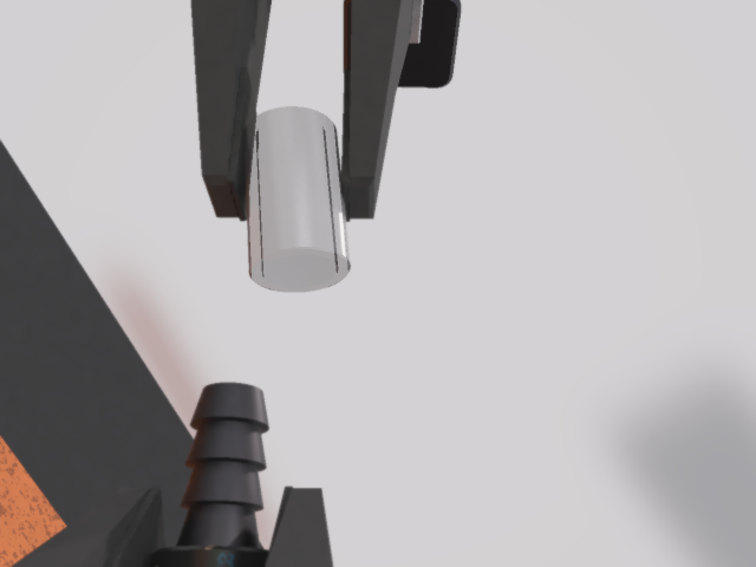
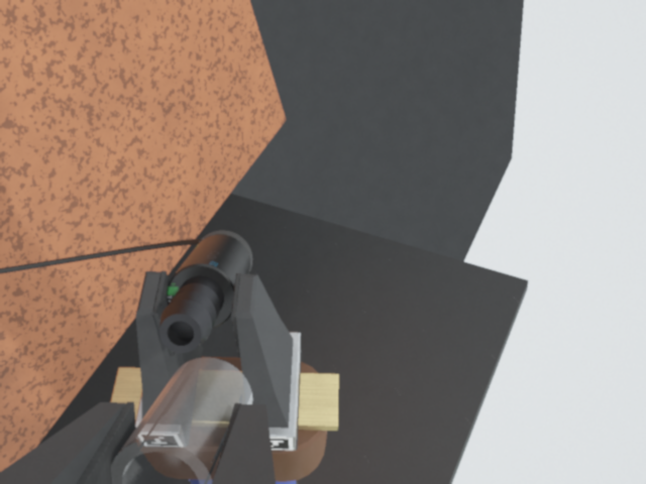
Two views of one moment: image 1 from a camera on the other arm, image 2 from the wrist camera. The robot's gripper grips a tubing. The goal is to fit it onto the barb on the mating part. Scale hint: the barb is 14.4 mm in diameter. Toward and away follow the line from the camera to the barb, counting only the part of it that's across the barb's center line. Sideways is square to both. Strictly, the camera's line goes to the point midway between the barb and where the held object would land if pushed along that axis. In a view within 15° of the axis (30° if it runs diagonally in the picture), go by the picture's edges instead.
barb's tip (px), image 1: [233, 391]
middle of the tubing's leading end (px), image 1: [300, 272]
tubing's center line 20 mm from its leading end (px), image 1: [294, 185]
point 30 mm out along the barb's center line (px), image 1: [246, 251]
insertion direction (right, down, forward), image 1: [0.00, 0.89, -0.45]
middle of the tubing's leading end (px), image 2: [211, 395]
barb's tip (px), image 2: [180, 333]
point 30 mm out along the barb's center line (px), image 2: [149, 387]
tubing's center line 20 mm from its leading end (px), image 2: [183, 446]
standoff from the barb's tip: 22 mm
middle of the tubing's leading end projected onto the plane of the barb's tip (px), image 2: [225, 354]
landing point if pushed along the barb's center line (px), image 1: [294, 381]
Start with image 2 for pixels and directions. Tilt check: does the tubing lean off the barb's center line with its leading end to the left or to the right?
right
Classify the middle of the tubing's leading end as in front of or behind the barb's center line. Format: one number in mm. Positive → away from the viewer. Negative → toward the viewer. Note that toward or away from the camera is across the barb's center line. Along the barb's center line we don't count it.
0
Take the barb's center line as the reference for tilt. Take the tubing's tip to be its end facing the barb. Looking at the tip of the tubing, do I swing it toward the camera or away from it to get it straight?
Away
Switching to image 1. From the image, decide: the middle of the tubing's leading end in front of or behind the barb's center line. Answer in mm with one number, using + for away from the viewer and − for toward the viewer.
-8
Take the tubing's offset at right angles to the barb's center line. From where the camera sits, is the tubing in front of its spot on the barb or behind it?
in front
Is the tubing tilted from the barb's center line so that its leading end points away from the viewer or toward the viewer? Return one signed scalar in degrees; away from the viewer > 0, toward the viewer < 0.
1
